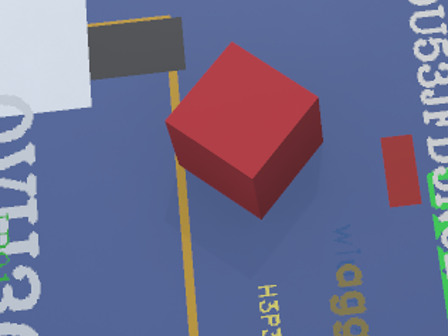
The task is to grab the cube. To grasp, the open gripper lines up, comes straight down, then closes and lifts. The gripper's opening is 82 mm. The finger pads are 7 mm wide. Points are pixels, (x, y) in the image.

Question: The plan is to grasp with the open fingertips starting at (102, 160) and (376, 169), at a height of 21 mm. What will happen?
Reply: It slips out as the fingers close.
